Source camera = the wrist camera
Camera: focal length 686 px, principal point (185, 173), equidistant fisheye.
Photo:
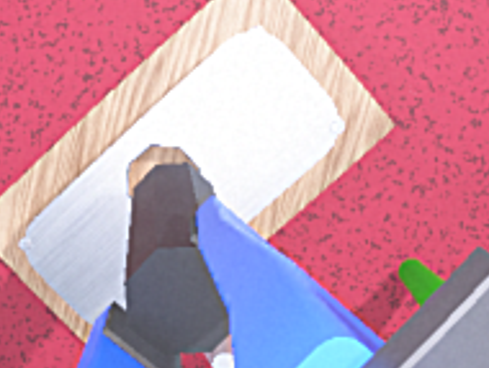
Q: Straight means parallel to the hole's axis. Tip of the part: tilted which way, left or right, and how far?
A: 4° to the left
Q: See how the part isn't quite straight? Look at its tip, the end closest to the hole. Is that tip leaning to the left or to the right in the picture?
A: Left
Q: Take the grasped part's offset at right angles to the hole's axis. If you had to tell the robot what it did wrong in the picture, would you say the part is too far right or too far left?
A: I'd say it's too far right.
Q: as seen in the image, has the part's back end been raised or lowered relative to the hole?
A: it's been lowered.
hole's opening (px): (163, 181)
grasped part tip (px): (173, 202)
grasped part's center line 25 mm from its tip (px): (176, 223)
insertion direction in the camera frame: [0.01, -0.17, 0.98]
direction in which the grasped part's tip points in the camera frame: [-0.05, -0.24, 0.97]
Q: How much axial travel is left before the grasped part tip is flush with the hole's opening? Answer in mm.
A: Unclear when looking along the axis: about 29 to 60 mm. A look from the side would settle it.
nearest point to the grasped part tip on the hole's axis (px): (157, 203)
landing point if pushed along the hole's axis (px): (176, 180)
